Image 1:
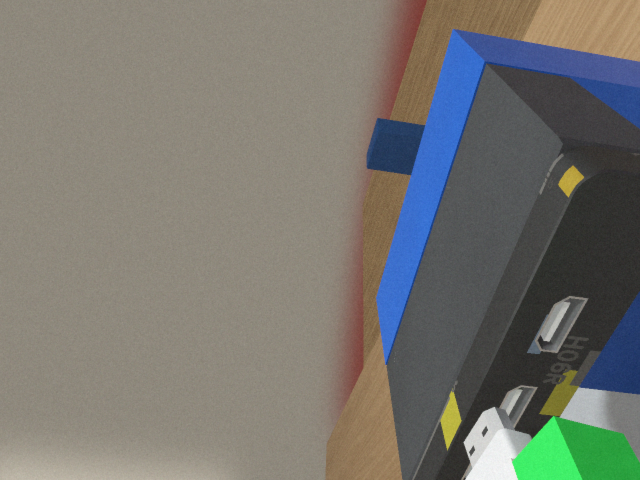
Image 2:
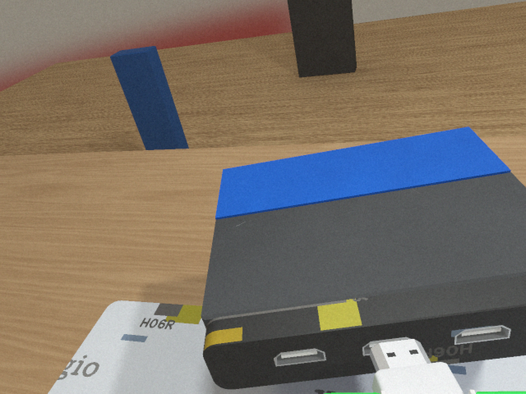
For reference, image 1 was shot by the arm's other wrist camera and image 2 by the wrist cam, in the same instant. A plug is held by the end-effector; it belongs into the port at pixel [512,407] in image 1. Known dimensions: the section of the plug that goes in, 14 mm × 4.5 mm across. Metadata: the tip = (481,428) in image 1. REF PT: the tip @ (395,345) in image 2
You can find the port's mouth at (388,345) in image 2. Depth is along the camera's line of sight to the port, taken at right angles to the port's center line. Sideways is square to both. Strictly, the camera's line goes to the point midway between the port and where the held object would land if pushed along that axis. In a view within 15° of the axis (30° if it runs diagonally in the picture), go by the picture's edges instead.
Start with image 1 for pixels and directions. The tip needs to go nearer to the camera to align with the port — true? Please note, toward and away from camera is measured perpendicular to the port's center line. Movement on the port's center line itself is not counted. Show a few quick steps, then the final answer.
Image 1: tip at (481,428), port at (512,407)
Image 2: tip at (395,345), port at (388,345)
Let g be the gap along the axis, d the offset away from image 1's camera, and s the offset to the right in image 1
s ≈ -8.2 mm
In image 1 it looks 2.6 mm out along the axis: 0.8 g + 0.59 d + 0.02 s = 2.6
In image 2 it looks 1.6 mm across the axis (right is positive): -0.92 d + 0.4 s = 1.6
Solving: g = 7.4 mm, d = -5.3 mm
Answer: no

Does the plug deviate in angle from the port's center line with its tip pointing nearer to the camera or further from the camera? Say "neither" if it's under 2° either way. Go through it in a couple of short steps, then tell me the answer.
If it were straight, the plug would be seen about 55° from end-on
It's seen about 48° from end-on
Its back end leans 55 - 48 = 7° nearer to the camera, so its tip points further from the camera
Answer: further

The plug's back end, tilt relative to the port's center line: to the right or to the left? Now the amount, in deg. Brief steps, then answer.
Tip at (481,428)
10 mm back along its center line: (496,465)
If it were straight, that would be at (493,469)
The difference has a component of 3.5 px to the right
At about 4.84 px/mm, that's 3.5 / 4.84 = 0.7 mm
Its back end leans asin(0.7 / 10) = 4° that way, so its tip points to the left
Answer: 4° right

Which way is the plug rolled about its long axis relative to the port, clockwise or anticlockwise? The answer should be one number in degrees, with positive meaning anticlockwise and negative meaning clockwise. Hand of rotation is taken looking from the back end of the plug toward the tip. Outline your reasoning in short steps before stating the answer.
Across its tip, its midline runs from (472,426) to (490,431)
Matched to the port, that would run from (472,427) to (491,429)
So it's rolled about 10° clockwise
Answer: -10

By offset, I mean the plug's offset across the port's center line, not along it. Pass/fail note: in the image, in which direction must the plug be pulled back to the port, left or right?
Right

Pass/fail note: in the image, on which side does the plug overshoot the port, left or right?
Left
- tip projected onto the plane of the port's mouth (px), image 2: (388,324)
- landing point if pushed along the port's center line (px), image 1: (473,402)

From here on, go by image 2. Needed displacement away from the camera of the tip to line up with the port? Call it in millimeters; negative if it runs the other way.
9.7

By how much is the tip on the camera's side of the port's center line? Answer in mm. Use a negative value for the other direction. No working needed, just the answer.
9.7
